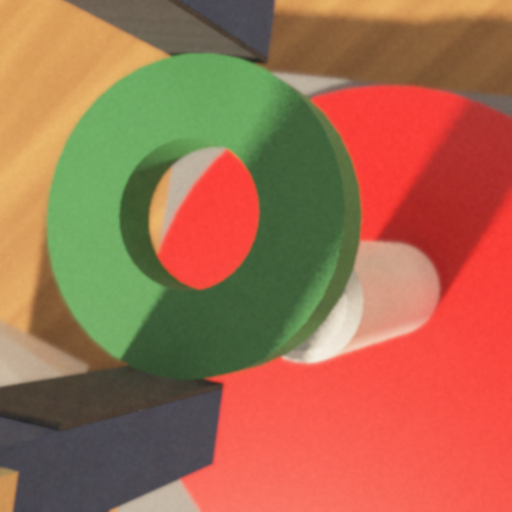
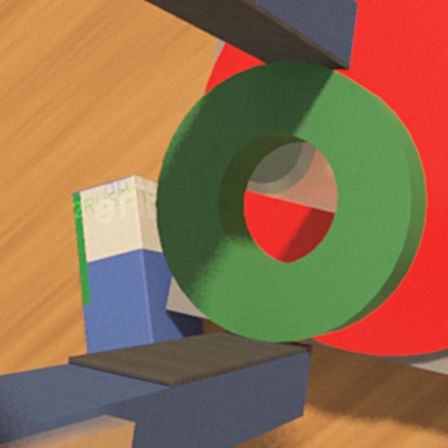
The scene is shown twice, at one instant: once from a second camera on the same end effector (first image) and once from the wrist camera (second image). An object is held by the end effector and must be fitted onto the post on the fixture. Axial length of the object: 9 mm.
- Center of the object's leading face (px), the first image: x=213, y=218
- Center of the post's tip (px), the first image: x=298, y=300
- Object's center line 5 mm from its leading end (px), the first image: x=199, y=215
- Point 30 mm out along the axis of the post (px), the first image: x=212, y=310
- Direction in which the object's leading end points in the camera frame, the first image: [0.34, 0.10, 0.93]
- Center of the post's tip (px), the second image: x=265, y=143
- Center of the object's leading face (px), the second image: x=299, y=203
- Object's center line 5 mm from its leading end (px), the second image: x=286, y=200
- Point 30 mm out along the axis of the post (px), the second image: x=178, y=109
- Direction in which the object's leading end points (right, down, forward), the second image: [0.34, 0.10, 0.93]
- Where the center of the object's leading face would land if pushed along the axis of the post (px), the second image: x=316, y=207
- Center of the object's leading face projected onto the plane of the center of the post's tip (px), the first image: x=234, y=220
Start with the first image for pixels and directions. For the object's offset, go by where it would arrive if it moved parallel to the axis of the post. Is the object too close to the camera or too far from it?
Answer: Too far
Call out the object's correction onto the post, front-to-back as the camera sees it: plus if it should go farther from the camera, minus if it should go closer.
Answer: -10 mm
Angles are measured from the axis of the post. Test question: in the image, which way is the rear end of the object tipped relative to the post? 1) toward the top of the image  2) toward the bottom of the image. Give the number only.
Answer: 1
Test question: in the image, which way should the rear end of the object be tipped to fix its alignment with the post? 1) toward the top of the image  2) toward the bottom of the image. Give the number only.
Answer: 2
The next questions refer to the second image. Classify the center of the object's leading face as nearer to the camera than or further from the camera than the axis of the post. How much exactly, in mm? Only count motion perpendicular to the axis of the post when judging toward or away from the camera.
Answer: 13 mm nearer
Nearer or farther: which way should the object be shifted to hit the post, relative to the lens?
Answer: Farther
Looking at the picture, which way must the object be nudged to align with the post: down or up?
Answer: Up
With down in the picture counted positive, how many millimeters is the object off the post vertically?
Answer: 8 mm
